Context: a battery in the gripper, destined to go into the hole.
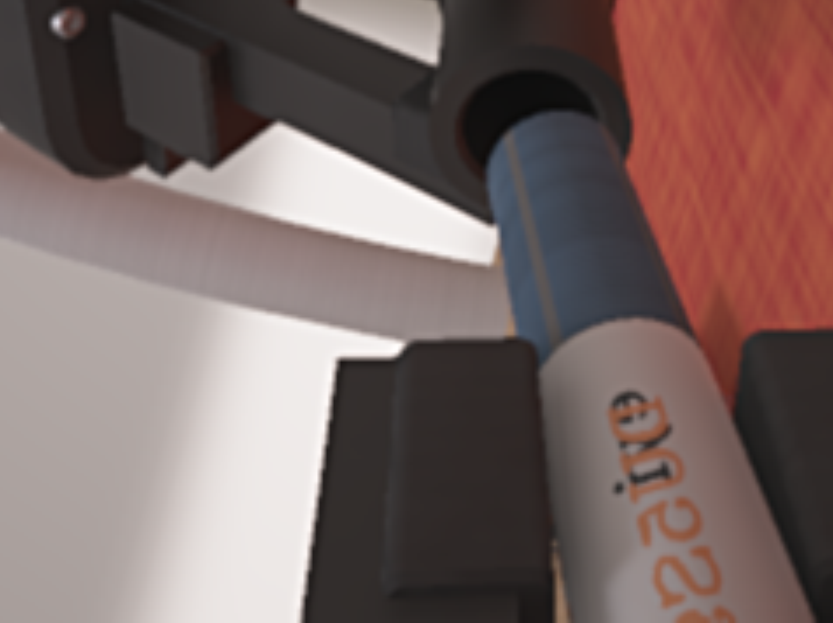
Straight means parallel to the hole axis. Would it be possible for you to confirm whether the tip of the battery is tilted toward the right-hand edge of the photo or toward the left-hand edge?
It is tilted toward the left-hand edge.

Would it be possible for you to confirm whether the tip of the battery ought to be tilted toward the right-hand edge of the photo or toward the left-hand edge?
It ought to be tilted toward the right-hand edge.

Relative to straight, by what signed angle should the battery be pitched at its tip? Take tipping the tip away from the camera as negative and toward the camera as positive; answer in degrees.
+4°

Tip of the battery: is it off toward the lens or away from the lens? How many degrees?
Away from the lens, 4°

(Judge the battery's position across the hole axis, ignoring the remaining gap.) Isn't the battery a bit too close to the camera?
Yes

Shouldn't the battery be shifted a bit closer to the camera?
No

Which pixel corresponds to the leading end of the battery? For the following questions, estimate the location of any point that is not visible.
(554, 170)

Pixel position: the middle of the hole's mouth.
(531, 133)

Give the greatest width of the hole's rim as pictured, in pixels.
138 px

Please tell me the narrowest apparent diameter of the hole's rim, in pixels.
116 px

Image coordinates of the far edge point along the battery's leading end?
(557, 227)

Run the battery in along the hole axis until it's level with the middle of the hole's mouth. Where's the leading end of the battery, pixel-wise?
(551, 126)

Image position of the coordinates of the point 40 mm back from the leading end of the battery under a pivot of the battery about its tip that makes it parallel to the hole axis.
(581, 589)

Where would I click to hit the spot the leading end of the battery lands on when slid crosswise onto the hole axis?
(532, 177)
